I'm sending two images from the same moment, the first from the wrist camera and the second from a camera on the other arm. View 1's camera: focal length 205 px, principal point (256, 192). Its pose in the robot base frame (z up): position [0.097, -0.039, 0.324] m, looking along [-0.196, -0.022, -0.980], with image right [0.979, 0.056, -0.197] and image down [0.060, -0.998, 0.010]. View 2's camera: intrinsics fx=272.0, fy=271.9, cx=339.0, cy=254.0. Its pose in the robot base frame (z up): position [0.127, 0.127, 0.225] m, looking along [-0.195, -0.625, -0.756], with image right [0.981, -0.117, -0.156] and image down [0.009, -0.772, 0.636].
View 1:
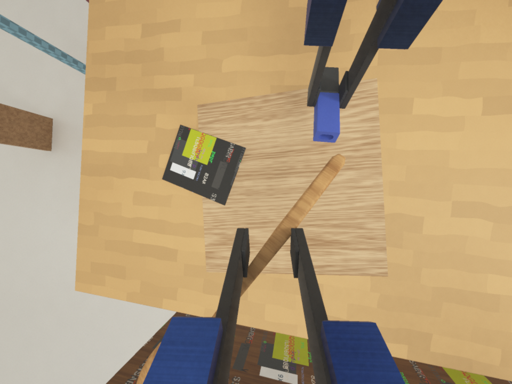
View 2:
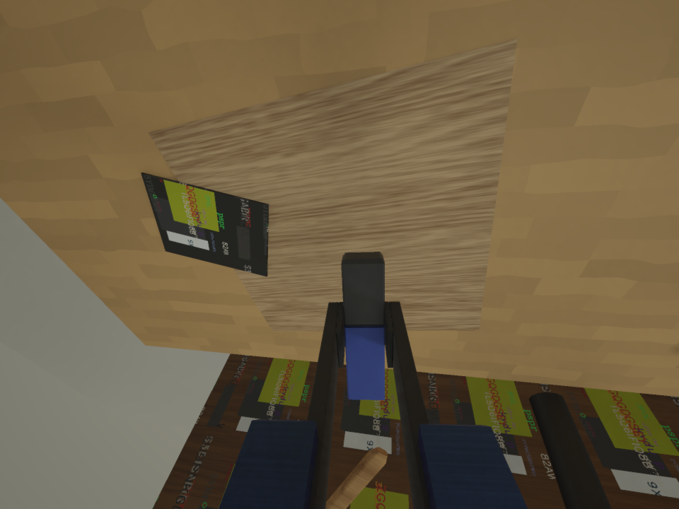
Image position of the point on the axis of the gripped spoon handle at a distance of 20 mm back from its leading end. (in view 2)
(359, 478)
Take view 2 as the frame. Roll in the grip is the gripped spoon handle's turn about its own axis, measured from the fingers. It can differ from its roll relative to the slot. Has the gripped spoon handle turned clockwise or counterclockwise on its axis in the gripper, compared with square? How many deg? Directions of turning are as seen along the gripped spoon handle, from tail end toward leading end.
1 degree clockwise
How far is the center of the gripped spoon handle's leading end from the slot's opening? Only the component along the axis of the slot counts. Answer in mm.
22.4 mm
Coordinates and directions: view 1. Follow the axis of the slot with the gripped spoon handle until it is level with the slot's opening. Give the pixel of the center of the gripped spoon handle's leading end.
(340, 127)
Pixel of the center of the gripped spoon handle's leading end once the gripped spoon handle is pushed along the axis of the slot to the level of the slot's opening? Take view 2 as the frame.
(382, 411)
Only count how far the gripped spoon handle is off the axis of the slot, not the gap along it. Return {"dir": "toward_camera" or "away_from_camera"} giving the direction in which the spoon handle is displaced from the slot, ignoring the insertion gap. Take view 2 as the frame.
{"dir": "toward_camera"}
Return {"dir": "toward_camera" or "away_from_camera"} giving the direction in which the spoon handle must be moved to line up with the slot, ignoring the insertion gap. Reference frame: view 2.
{"dir": "away_from_camera"}
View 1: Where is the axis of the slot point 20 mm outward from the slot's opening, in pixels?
(325, 161)
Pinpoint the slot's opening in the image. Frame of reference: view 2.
(366, 389)
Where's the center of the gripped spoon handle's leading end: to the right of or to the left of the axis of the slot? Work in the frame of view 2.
Right
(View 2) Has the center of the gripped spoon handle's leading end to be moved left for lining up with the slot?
Yes
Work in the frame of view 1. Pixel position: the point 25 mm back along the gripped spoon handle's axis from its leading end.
(319, 185)
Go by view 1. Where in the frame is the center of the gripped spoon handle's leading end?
(341, 156)
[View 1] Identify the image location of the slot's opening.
(326, 137)
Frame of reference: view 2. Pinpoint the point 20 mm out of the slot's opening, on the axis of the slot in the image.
(366, 423)
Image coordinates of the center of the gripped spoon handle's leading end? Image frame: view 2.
(382, 451)
